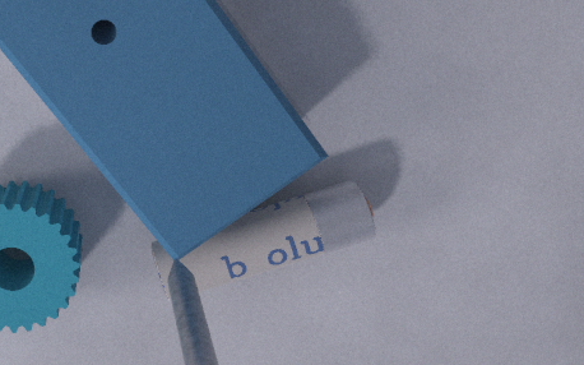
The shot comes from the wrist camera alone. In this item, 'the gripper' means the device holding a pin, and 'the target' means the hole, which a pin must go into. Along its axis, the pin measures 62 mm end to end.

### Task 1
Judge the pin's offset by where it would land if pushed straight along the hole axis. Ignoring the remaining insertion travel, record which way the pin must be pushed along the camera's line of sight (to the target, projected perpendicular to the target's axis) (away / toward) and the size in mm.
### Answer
Toward, 28.8 mm
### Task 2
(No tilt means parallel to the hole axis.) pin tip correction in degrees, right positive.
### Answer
-2
